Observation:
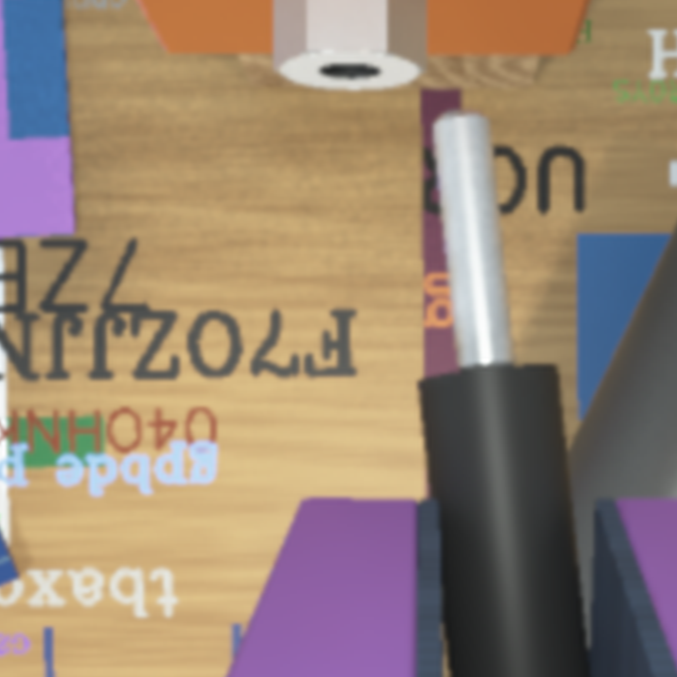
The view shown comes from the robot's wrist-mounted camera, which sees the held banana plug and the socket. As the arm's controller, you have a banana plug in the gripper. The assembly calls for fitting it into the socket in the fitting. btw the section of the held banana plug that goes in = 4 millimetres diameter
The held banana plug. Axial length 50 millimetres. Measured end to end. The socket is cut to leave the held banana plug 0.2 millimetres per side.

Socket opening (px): (350, 70)
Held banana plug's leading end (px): (460, 114)
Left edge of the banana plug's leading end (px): (440, 116)
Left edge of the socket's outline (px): (317, 70)
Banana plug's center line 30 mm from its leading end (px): (505, 545)
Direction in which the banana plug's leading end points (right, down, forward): [-0.11, -0.99, -0.03]
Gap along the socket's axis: 3.1 mm
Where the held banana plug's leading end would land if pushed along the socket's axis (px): (460, 68)
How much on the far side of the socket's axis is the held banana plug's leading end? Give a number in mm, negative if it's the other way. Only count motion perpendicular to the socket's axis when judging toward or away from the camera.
-0.7
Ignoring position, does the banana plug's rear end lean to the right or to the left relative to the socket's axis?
Right
